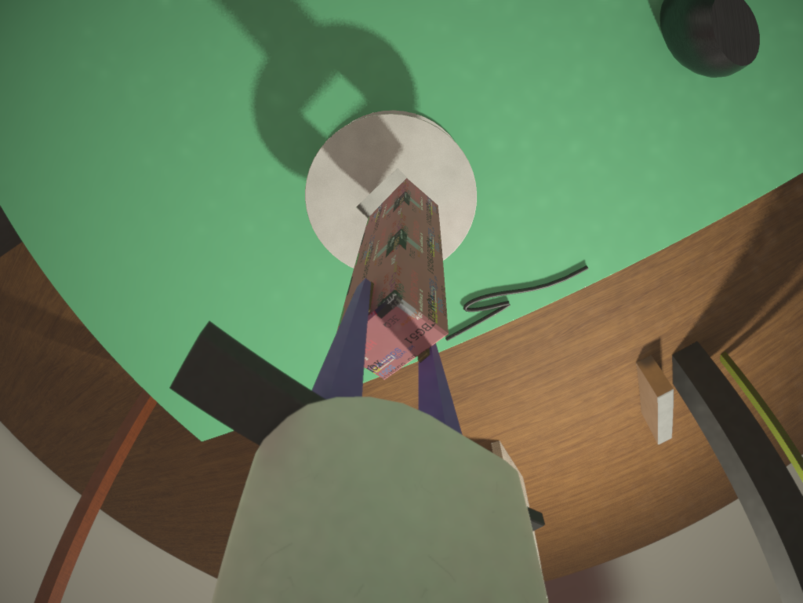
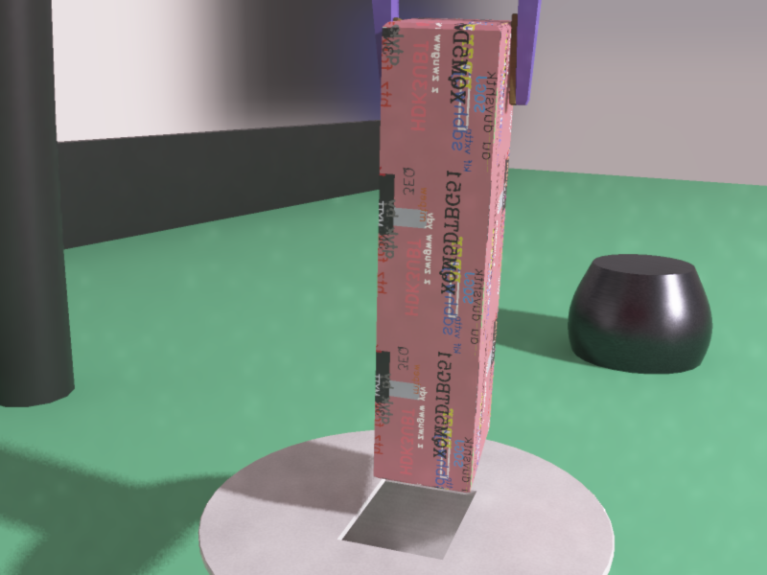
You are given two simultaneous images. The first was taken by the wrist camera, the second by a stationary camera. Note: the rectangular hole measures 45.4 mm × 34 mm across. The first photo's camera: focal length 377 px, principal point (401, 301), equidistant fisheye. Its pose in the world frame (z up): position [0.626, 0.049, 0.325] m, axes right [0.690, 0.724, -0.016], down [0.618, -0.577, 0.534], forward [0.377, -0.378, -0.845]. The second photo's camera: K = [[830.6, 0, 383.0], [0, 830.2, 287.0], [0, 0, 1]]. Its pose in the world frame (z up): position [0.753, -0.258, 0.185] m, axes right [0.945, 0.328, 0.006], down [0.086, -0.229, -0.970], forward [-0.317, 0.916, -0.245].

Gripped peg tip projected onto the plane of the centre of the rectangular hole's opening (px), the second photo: (433, 507)
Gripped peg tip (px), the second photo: (434, 453)
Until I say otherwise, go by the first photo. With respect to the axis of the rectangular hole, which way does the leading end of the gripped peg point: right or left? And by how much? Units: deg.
Right, 1°
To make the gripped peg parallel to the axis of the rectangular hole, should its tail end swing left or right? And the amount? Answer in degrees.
Right, 1°
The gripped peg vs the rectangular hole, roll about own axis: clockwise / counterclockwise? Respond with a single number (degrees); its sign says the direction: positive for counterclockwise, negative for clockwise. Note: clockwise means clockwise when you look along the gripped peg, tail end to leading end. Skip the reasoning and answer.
4
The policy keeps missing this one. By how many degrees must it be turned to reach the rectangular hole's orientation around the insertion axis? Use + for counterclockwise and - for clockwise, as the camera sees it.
-4°
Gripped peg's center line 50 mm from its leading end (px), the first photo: (399, 244)
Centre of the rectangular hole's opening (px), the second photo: (411, 513)
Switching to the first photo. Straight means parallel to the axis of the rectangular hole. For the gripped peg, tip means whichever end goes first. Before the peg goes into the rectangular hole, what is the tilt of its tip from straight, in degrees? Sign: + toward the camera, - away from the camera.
+6°
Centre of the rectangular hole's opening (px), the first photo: (391, 203)
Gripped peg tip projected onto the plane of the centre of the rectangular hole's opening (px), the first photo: (403, 202)
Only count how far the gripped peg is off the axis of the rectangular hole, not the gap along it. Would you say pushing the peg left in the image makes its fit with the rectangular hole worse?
No
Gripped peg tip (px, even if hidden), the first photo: (402, 210)
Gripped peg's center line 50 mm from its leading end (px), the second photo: (441, 312)
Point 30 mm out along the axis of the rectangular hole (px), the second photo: (412, 429)
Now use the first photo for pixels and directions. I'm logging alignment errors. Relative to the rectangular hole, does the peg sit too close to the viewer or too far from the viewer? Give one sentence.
It sits too close to the viewer.
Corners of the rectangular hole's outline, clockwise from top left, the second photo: (384, 475), (476, 491), (442, 559), (337, 539)
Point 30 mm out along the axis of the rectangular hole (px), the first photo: (390, 215)
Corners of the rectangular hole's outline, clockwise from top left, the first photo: (355, 207), (397, 167), (428, 199), (386, 236)
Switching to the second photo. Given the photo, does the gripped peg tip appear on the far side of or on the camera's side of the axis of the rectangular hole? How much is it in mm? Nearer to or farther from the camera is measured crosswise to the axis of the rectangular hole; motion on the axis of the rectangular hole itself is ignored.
Far side, 4.8 mm
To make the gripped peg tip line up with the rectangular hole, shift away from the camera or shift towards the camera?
Towards
